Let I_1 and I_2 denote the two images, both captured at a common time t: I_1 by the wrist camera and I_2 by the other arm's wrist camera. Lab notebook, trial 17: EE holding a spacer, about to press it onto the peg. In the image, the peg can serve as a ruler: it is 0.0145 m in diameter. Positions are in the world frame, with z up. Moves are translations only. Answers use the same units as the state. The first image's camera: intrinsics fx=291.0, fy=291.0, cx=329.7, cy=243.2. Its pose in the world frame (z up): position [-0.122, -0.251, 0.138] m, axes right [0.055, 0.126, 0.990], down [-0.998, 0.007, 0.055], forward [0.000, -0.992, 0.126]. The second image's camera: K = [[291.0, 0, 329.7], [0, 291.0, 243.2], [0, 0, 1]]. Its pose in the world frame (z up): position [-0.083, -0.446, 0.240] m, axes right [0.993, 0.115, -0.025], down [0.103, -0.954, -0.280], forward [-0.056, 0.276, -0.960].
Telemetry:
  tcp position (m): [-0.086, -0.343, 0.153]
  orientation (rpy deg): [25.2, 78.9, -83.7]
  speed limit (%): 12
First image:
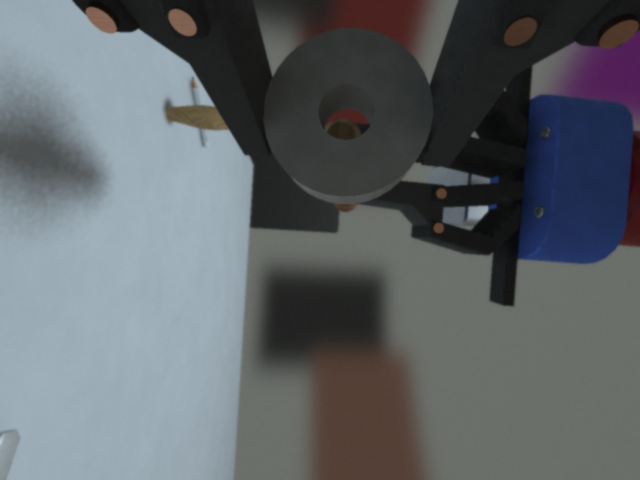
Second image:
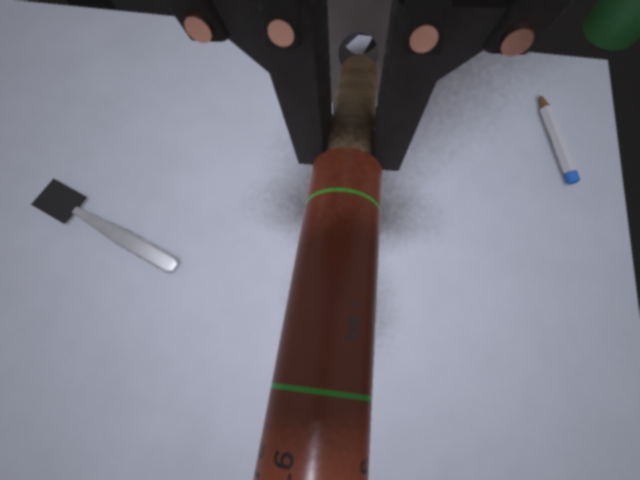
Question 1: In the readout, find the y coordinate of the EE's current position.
-0.343
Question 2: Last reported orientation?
[25.2, 78.9, -83.7]
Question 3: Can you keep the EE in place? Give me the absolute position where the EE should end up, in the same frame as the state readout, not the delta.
[-0.086, -0.343, 0.153]
